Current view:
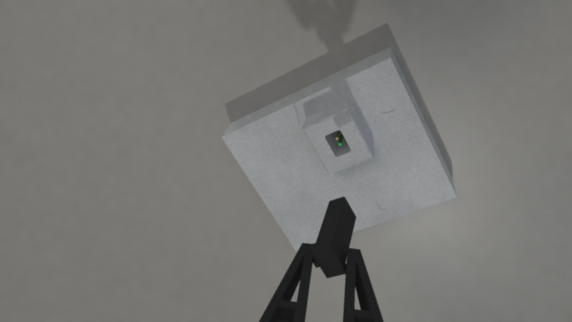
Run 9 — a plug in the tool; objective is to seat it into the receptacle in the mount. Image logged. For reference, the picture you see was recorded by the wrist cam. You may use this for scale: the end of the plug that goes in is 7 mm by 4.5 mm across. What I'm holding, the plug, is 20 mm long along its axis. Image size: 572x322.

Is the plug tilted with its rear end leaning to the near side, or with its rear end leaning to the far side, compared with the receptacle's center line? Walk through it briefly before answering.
If it were straight, the plug would be seen about 34° from end-on
It's seen about 37° from end-on
Its rear end leans 37 - 34 = 3° to the far side, so its tip points to the near side
=> Far side
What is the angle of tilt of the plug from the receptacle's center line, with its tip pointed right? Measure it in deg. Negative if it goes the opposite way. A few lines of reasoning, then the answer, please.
Tip at (342, 208)
10 mm back along its center line: (335, 233)
If it were straight, that would be at (339, 233)
The difference has a component of 3.5 px left
At about 4.31 px/mm, that's 3.5 / 4.31 = 0.8 mm
Its rear end leans asin(0.8 / 10) = 5° that way, so its tip points right
=> 5
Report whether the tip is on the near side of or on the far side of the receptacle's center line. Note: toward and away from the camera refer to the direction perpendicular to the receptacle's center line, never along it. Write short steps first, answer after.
Tip at (342, 208), receptacle at (337, 143)
Gap along the axis ≈ 24.1 mm
Pushed straight in, it lands at (349, 162)
Its miss has a component of 17.1 px to the far side
Scale that way ≈ 3.03 px/mm
Offset = 17.1 / 3.03 = 5.6 mm
=> Far side
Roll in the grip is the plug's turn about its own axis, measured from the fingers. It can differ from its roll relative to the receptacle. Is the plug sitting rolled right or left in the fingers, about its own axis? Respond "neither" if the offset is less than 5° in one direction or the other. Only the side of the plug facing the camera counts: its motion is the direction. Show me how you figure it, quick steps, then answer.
Across its tip, its midline runs from (335, 211) to (350, 206)
Square in the fingers, that would run from (334, 207) to (351, 210)
So it's rolled about 32° left
=> Left
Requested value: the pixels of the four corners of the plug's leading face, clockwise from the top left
(328, 200), (344, 195), (357, 217), (341, 221)
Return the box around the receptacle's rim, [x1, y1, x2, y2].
[324, 129, 351, 157]
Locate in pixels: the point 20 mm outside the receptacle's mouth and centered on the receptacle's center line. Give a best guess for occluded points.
(331, 179)
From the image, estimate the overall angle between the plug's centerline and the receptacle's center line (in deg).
5
